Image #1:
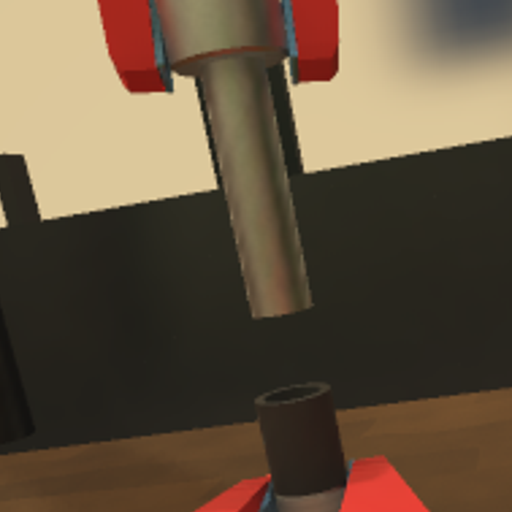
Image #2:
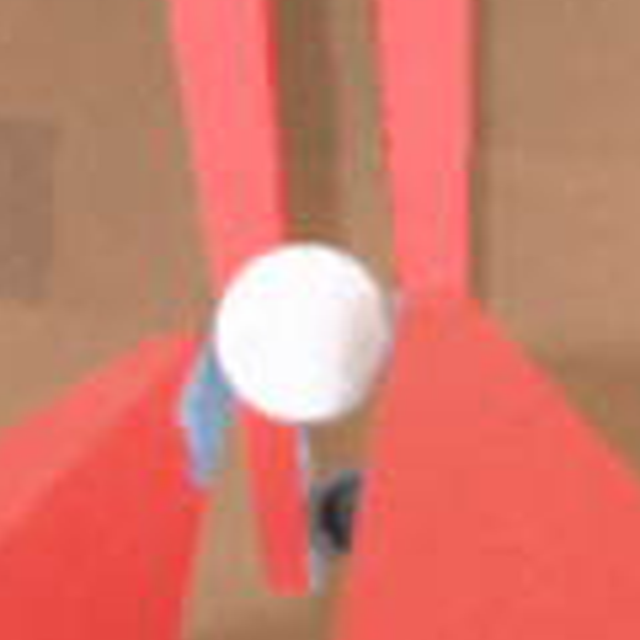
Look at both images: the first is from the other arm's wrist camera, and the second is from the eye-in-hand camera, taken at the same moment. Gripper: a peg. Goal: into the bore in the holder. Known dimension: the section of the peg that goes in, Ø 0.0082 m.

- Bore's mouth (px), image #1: (292, 393)
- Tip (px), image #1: (282, 311)
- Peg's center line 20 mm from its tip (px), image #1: (250, 155)
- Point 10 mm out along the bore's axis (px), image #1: (279, 331)
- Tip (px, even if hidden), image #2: (318, 364)
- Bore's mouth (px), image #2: (359, 516)
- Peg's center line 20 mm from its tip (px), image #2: (311, 350)
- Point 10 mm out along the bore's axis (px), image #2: (358, 518)
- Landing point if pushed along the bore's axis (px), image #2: (323, 372)
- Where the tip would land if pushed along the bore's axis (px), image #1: (304, 417)
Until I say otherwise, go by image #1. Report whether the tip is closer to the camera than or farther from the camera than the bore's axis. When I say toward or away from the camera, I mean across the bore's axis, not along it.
Closer
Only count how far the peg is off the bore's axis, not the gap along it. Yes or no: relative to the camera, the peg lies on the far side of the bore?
No
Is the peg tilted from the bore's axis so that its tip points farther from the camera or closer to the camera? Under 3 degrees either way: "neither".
neither
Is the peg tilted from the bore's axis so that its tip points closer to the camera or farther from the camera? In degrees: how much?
0 degrees
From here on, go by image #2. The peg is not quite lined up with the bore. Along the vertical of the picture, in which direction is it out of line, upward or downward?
Upward
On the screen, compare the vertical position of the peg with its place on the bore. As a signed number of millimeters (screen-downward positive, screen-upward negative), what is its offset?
-16.4 mm
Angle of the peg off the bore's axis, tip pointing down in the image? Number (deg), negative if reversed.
0
